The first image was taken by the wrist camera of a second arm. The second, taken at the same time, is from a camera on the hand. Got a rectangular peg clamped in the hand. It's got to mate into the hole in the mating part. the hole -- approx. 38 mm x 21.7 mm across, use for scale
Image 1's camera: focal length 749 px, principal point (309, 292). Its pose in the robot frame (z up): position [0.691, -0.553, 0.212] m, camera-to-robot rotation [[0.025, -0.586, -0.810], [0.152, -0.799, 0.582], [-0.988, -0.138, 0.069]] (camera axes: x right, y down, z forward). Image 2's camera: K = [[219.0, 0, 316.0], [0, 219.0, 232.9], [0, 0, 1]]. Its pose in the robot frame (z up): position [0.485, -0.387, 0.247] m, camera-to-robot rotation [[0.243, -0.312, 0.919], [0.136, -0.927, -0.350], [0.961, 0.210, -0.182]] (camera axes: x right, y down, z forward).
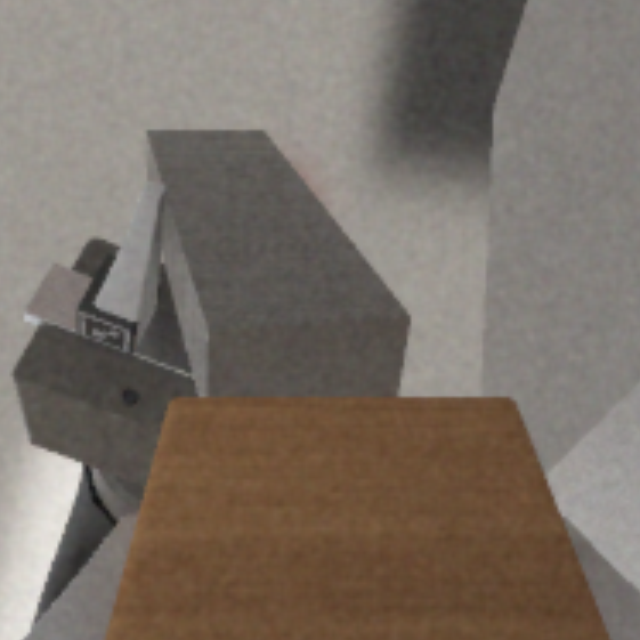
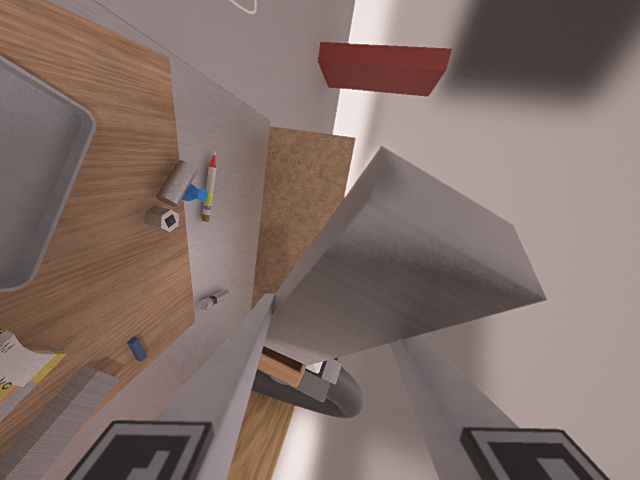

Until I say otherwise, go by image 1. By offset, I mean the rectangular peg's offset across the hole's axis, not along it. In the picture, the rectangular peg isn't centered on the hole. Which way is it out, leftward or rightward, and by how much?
Leftward, 4.4 mm

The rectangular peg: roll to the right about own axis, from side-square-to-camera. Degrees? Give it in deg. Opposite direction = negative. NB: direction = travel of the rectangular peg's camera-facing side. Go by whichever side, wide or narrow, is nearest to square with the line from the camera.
26

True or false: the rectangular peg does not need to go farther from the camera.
True

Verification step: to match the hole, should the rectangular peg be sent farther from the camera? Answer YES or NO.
NO

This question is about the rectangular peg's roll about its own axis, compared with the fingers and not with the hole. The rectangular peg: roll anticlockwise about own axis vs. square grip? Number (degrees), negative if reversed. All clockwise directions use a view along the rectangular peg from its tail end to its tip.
-17

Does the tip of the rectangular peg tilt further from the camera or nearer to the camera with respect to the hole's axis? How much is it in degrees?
Further, 1°

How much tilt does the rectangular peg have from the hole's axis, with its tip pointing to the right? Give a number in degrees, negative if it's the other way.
16

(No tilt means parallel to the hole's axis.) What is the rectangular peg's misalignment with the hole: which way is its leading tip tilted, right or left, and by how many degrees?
Right, 16 degrees

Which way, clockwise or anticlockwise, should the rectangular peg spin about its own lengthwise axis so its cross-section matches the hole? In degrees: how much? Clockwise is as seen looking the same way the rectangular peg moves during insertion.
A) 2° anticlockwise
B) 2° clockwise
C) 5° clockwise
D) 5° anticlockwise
C
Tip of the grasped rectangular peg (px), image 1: (309, 371)
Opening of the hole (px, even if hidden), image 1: (340, 479)
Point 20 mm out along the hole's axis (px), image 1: (336, 390)
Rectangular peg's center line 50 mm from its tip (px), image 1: (249, 250)
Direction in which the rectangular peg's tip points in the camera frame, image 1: [0.27, 0.46, -0.84]
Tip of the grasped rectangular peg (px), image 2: (285, 335)
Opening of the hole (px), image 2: (281, 342)
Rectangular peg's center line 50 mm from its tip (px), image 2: (319, 311)
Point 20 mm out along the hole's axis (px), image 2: (281, 332)
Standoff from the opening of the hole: 3.07 cm
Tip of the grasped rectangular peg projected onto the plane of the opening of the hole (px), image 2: (284, 350)
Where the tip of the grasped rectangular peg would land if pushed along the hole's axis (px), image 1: (308, 500)
